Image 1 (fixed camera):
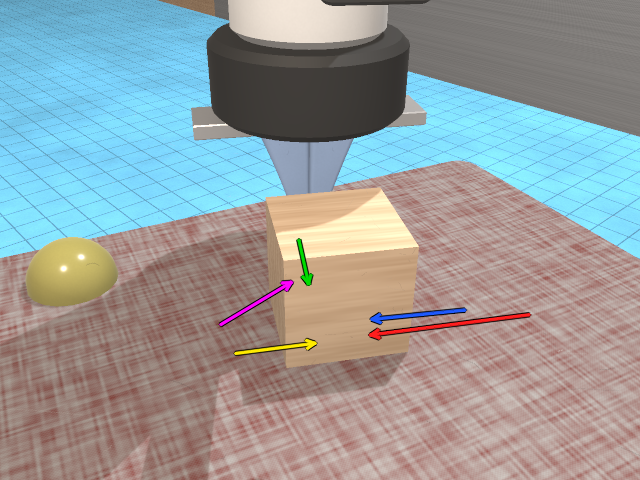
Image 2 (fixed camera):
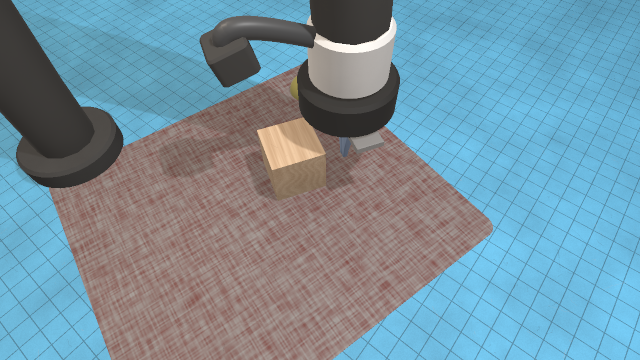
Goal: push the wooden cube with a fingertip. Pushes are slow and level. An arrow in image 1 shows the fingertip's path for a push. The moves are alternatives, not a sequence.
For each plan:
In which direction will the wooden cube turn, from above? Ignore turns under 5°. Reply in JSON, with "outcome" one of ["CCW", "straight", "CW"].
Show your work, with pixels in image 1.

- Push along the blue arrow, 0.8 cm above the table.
Center of mass: [335, 273]
Path: [464, 310] to [372, 319]
Looking along the push, its line passes 1.1 cm left of the center of mass.
Pushing on the left turns it clockwise.
Answer: {"outcome": "CW"}

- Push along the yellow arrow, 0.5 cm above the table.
Center of mass: [335, 273]
Path: [235, 353] to [314, 343]
Looking along the push, its line passes 1.8 cm right of the center of mass.
Pushing on the right turns it counterclockwise.
Answer: {"outcome": "CCW"}
